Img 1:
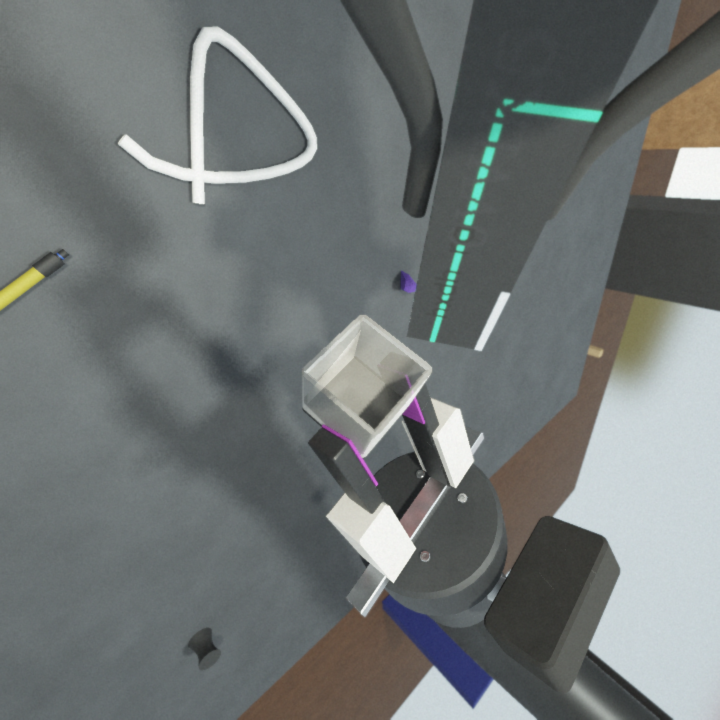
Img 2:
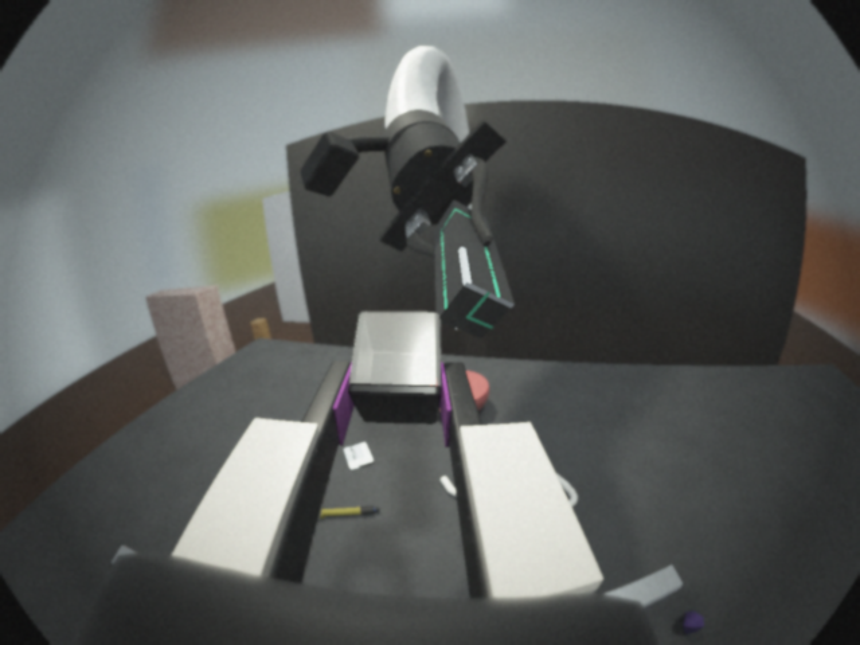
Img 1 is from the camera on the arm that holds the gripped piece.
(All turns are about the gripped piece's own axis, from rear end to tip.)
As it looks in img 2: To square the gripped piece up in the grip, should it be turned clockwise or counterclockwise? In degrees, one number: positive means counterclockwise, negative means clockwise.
-11
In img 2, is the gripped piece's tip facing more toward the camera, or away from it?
toward
